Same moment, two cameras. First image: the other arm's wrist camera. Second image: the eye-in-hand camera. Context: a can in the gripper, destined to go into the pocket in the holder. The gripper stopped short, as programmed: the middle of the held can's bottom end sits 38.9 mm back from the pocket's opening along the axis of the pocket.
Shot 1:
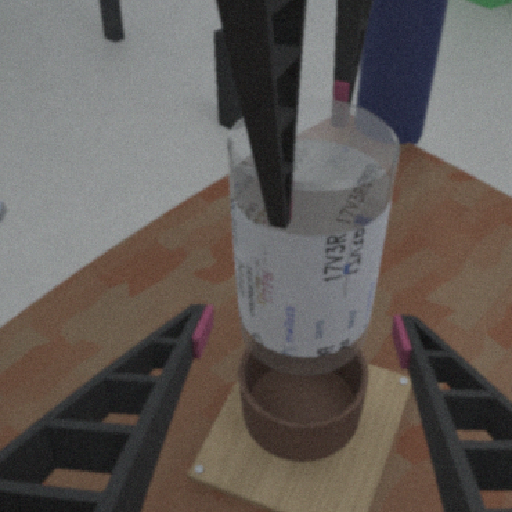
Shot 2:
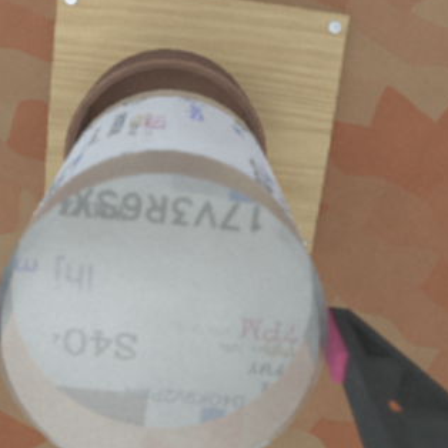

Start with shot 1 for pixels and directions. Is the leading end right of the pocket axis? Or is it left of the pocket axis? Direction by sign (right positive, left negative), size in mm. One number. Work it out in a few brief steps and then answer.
Leading end at (304, 325), pocket at (303, 369)
Gap along the axis ≈ 38.9 mm
Pushed straight in, it lands at (302, 371)
Its miss has a component of 1.5 px left
Scale that way ≈ 1.86 px/mm
Offset = 1.5 / 1.86 = 0.8 mm
=> -0.8
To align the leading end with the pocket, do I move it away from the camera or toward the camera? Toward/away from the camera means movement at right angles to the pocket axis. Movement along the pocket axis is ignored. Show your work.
Shot 1: leading end at (304, 325), pocket at (303, 369)
Shot 2: leading end at (167, 189), pocket at (165, 159)
Let g be the gap along the axis, d the offset away from shot 1's camera, and s the offset to the right in shot 1
s ≈ -0.8 mm
In shot 1 it looks 21.3 mm out along the axis: 0.57 g + 0.82 d = 21.3
In shot 2 it looks 1.2 mm across the axis (right is positive): -0.96 d - 0.28 s = 1.2
Solving: g = 38.8 mm, d = -1.0 mm
=> away
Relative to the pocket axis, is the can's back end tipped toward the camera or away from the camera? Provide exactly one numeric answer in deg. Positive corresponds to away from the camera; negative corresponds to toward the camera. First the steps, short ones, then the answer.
If it were straight, the can would be seen about 39° from end-on
It's seen about 39° from end-on
Its back end leans 39 - 39 = 0°
=> 0
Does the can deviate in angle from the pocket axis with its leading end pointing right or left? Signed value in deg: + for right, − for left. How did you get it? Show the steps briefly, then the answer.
Leading end at (304, 325)
50 mm back along its center line: (307, 250)
If it were straight, that would be at (307, 250)
The difference has a component of 0.1 px left
At about 2.39 px/mm, that's 0.1 / 2.39 = 0.0 mm
Its back end leans asin(0.0 / 50) = 0° that way
=> 0
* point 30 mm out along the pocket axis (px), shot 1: (305, 335)
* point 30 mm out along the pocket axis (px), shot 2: (164, 180)
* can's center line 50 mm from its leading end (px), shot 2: (164, 242)
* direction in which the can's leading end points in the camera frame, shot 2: [-0.02, -0.46, 0.89]
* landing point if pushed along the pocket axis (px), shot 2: (168, 161)
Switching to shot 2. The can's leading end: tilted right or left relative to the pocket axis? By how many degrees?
0°
